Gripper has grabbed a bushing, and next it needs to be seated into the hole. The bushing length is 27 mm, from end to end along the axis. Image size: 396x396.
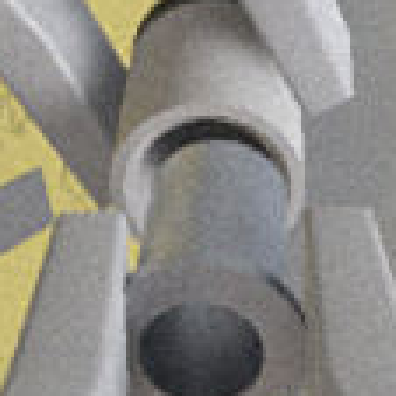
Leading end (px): (219, 199)
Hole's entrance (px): (207, 187)
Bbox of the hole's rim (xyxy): [136, 126, 278, 246]
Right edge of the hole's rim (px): (278, 191)
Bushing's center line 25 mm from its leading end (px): (202, 343)
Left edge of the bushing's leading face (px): (150, 195)
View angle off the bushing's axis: 33°
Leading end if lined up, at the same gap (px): (204, 233)
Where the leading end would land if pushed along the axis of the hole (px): (221, 155)

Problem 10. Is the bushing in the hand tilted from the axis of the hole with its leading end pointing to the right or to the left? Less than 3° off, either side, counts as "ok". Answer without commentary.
ok

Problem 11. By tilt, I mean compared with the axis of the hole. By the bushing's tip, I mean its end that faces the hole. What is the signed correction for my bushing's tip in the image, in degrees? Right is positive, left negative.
-2°

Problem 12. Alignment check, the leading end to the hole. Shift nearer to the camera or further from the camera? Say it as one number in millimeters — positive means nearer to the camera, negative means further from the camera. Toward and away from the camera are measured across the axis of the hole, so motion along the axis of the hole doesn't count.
-4.6
